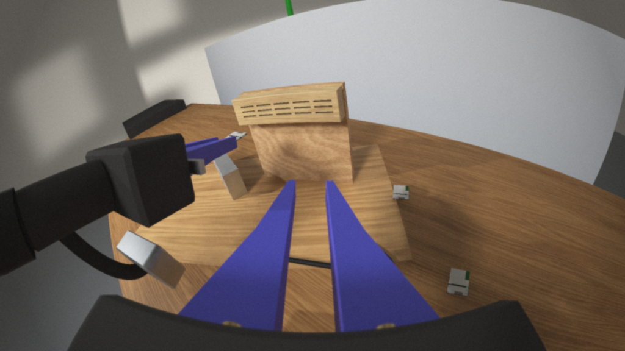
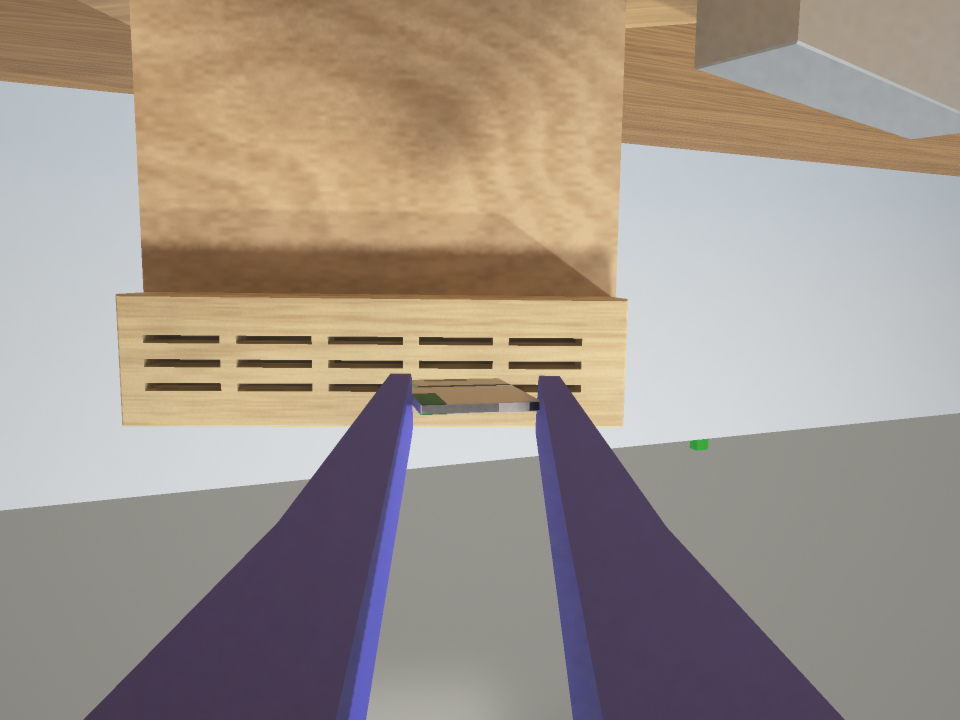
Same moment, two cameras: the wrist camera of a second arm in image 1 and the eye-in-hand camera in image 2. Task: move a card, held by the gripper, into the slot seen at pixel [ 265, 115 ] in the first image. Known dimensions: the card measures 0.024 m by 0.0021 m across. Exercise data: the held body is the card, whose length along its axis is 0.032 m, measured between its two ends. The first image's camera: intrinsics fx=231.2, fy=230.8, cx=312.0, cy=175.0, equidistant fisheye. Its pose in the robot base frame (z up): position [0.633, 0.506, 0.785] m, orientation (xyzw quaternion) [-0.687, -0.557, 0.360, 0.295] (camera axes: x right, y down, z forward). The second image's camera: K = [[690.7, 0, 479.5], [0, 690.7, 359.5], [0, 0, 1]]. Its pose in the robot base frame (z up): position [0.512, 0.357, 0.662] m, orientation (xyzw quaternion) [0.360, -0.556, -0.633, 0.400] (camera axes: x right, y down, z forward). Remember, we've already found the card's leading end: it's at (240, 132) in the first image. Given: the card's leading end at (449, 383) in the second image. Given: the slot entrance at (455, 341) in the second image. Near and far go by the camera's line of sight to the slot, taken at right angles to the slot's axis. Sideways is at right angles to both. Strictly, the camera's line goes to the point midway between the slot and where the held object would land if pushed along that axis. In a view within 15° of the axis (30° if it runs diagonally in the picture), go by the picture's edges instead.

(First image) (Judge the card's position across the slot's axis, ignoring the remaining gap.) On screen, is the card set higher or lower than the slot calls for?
higher
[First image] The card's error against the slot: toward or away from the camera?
Toward
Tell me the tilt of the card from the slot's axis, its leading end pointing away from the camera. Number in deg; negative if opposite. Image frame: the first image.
-10
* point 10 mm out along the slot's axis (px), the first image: (262, 117)
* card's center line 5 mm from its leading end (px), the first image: (237, 134)
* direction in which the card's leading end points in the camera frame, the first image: [0.52, -0.56, 0.64]
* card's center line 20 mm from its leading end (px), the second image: (468, 397)
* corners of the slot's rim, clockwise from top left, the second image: (418, 337), (493, 337), (492, 345), (418, 345)
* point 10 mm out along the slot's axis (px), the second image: (456, 344)
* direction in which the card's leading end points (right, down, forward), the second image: [-0.24, -0.12, 0.96]
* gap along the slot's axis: 64.9 mm
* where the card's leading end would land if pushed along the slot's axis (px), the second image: (449, 352)
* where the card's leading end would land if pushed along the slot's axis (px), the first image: (266, 112)
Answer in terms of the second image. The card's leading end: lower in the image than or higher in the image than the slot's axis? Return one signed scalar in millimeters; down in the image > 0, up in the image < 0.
+3.8
